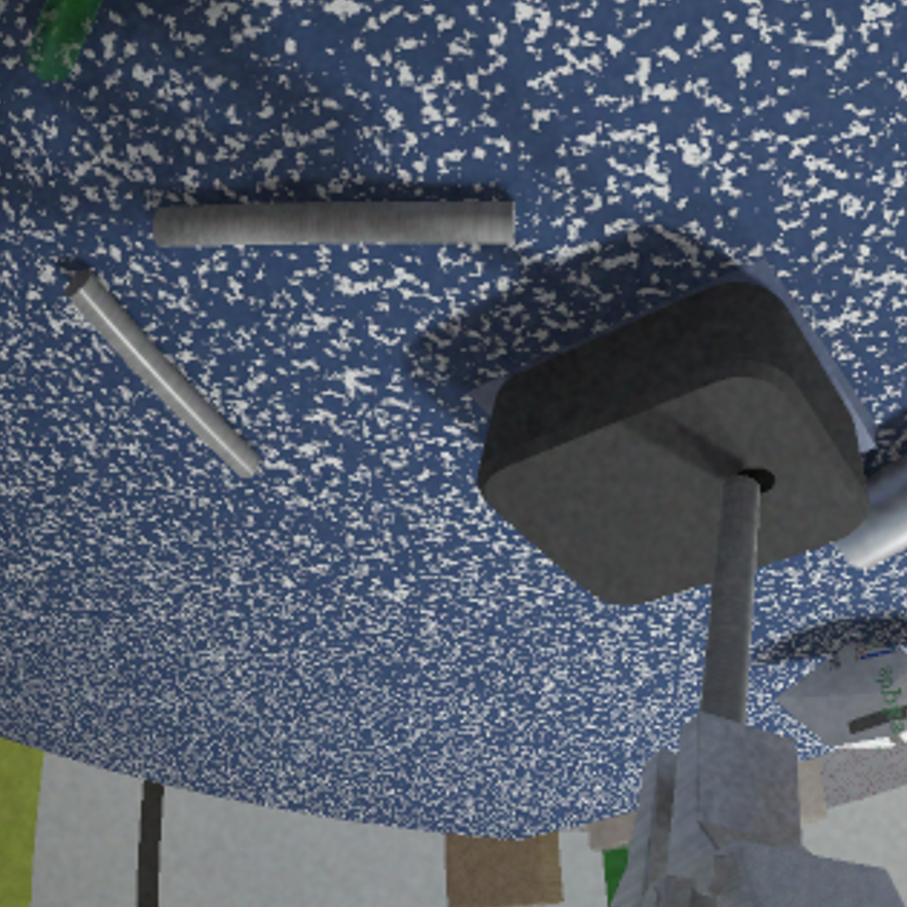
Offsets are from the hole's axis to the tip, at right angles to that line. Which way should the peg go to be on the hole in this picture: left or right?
right

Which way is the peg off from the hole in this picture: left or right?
left

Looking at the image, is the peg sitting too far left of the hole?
Yes

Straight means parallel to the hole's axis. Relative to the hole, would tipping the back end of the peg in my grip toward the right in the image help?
Yes

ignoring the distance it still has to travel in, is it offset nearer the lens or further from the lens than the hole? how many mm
nearer the lens, 1.7 mm

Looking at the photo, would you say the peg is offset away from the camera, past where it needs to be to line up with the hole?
No

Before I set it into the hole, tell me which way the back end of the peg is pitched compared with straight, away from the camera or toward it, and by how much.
Toward the camera by 5°
